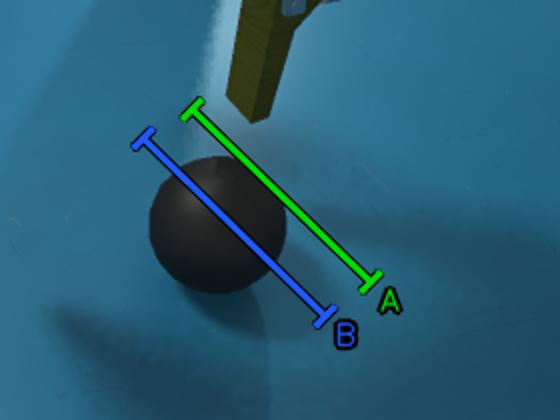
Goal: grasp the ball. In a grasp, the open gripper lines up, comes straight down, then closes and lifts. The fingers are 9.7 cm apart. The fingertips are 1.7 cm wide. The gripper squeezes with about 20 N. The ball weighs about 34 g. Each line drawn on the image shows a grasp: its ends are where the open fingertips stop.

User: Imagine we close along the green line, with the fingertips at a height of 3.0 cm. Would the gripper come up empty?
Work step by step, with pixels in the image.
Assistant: Open fingertips: [192, 109] and [370, 282]
Way in: clear.
The fingers overlap it by 1.2 cm from their tips.
They meet a corner or a slope.
That's too steep for friction to hold.
Answer: Yes
